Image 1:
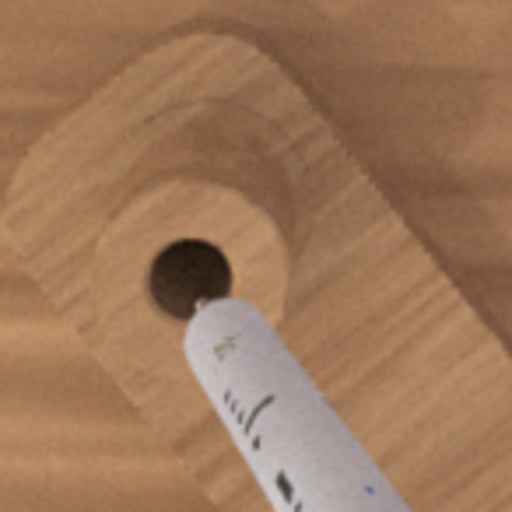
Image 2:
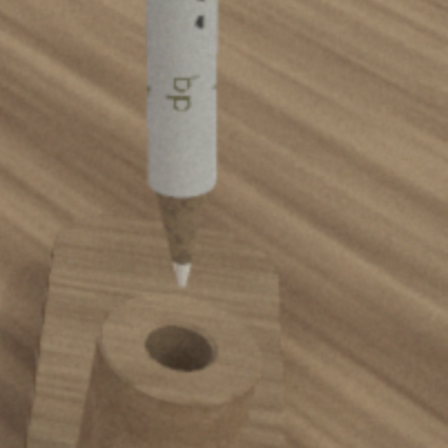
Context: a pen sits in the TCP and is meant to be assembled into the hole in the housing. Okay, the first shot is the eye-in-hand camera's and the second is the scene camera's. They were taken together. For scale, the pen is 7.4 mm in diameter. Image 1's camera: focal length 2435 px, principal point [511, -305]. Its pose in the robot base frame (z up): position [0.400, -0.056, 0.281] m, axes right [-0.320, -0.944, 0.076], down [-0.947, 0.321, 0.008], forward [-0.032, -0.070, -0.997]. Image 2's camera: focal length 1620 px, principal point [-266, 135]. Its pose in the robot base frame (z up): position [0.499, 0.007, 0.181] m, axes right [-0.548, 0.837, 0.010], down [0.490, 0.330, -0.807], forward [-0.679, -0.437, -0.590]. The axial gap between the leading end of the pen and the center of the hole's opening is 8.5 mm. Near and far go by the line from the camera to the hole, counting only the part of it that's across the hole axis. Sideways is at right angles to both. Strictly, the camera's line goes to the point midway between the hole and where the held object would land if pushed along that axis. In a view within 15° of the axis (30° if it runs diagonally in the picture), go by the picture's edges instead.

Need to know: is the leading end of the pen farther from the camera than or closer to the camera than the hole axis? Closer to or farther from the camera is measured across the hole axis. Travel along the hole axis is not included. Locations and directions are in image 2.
Farther
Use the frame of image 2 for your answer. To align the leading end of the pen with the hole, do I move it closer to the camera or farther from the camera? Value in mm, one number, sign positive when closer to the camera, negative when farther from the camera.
1
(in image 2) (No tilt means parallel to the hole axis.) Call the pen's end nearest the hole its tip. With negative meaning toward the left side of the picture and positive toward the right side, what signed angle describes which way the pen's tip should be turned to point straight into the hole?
-11°
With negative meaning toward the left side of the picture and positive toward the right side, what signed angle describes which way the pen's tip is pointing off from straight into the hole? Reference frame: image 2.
+11°
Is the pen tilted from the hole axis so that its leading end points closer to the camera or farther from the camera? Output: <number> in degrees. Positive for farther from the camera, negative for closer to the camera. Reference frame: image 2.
-5
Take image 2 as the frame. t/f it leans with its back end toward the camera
false
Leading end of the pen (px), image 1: [201, 303]
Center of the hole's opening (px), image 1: [190, 281]
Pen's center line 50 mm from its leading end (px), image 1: [308, 462]
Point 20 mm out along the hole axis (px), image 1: [177, 337]
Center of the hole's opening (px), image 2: [179, 344]
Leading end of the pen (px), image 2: [182, 285]
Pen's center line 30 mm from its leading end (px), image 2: [181, 55]
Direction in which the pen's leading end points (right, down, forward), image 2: [0.13, 0.88, 0.46]
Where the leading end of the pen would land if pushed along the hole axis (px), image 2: [169, 338]
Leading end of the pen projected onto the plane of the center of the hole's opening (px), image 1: [206, 280]
